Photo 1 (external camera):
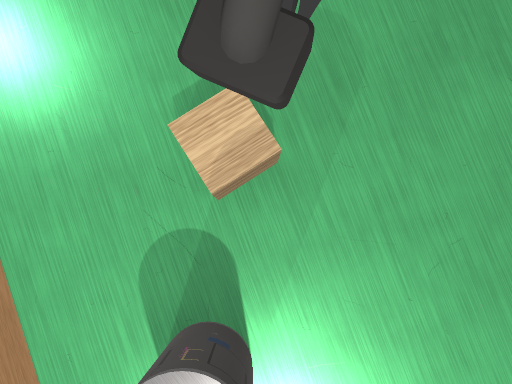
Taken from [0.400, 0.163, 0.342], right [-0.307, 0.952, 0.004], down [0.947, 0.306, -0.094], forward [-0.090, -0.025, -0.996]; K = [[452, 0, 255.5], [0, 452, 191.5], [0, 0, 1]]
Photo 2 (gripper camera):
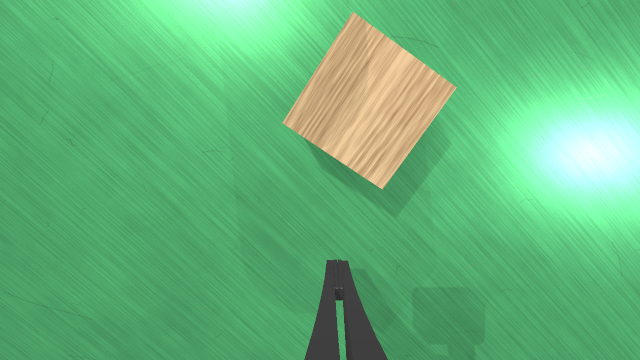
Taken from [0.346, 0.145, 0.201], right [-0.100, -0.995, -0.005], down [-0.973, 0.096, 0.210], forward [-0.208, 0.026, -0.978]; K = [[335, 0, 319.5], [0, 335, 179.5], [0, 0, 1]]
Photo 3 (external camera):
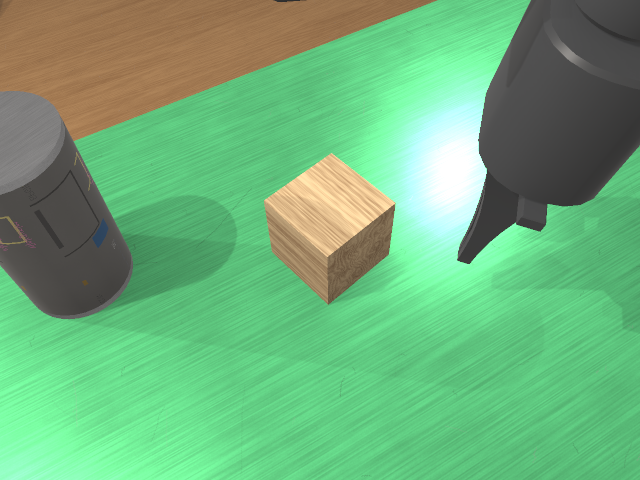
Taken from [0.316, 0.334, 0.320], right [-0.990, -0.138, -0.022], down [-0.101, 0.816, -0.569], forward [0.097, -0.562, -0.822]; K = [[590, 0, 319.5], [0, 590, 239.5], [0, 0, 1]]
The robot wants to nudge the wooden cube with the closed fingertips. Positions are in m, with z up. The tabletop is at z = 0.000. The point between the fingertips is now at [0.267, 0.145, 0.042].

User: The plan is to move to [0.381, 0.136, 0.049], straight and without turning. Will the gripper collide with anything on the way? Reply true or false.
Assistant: true

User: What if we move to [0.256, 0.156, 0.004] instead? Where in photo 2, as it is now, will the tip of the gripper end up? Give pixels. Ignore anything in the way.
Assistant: [319, 255]

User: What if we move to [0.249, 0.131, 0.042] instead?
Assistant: [368, 295]

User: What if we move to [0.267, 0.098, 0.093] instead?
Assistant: [473, 317]

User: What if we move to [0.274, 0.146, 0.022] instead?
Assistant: [332, 237]
